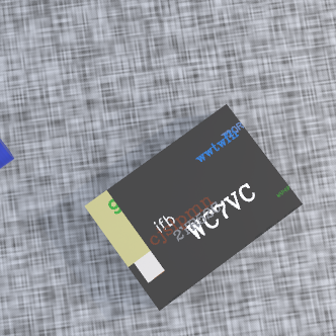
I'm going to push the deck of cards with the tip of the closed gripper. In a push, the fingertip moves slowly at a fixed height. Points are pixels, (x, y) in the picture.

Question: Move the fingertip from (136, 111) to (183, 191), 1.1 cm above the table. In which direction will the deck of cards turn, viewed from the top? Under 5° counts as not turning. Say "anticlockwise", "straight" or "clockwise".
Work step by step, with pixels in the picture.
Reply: In the picture, it goes mostly down.
The center of mass is at (191, 206).
The push's line passes through the center of mass.
Pushing down, through the center of mass, slides it with almost no turn.
Answer: straight
